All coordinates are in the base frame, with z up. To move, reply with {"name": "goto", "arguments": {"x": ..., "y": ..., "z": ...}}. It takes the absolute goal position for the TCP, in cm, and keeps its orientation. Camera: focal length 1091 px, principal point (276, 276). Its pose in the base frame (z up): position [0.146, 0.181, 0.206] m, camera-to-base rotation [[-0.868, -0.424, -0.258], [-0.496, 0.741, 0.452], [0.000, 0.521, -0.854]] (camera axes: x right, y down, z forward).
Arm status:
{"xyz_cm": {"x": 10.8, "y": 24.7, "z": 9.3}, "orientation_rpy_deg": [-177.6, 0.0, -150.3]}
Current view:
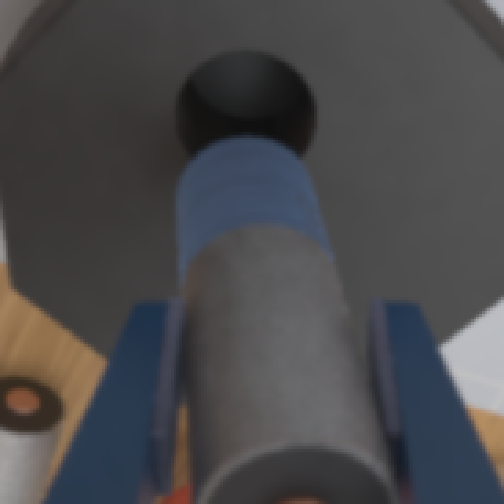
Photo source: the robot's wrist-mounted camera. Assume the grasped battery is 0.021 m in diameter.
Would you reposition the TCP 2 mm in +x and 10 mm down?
{"name": "goto", "arguments": {"x": 11.0, "y": 24.7, "z": 8.3}}
